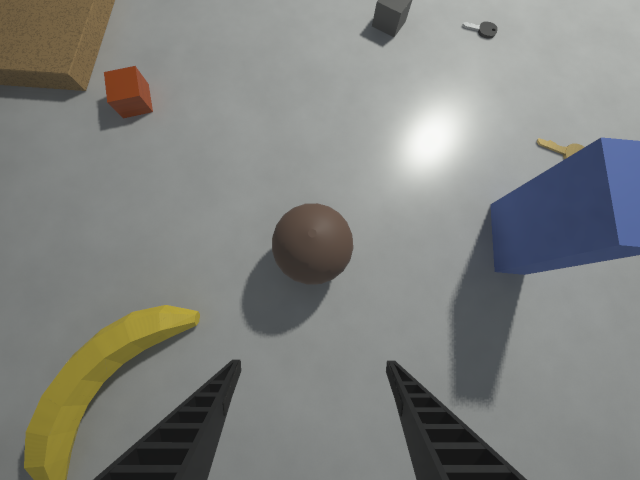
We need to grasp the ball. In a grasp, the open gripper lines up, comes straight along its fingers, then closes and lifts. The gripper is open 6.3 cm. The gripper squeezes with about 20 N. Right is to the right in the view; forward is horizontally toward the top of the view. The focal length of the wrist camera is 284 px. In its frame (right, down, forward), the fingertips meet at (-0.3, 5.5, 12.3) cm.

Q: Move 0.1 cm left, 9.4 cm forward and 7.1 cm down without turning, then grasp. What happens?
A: It slips out of the fingers as they lift.

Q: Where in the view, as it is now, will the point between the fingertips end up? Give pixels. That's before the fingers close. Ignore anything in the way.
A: (314, 214)

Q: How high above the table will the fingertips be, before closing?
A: 4.5 cm

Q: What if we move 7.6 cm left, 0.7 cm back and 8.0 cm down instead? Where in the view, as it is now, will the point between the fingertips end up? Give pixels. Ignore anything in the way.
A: (205, 355)

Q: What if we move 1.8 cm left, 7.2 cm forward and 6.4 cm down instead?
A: (290, 239)

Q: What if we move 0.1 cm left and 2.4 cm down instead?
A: (312, 356)

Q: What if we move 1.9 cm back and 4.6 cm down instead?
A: (313, 386)

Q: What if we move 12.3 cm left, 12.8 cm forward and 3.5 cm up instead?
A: (20, 50)

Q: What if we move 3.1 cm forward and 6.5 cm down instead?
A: (314, 298)

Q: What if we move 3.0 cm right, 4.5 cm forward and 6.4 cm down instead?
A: (357, 278)

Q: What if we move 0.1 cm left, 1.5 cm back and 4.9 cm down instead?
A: (311, 378)
